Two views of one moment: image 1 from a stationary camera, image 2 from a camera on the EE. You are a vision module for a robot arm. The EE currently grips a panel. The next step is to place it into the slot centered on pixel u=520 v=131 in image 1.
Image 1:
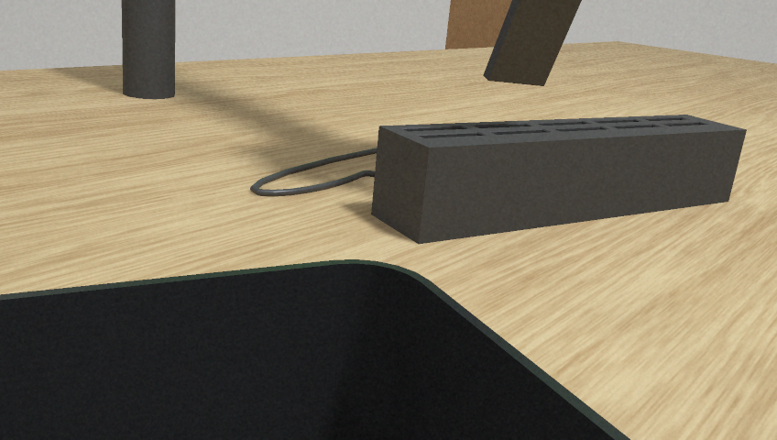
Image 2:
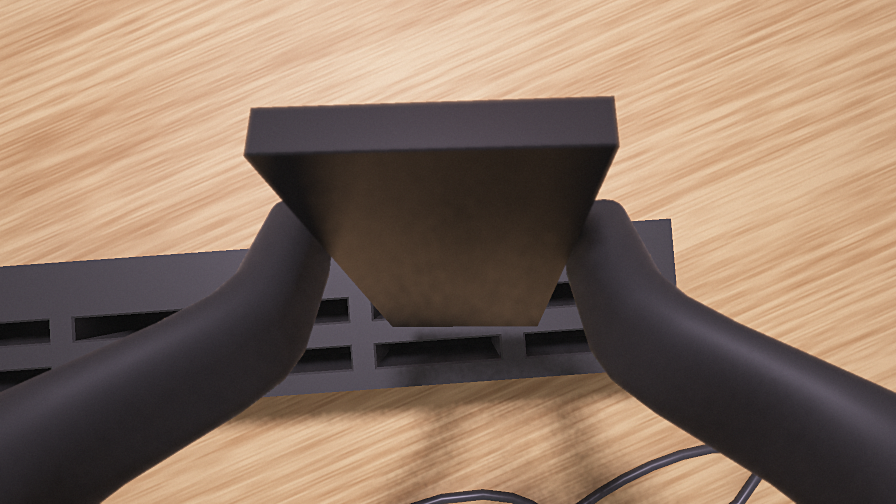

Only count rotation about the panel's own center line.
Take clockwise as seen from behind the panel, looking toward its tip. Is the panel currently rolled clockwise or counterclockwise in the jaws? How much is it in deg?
clockwise, 1°
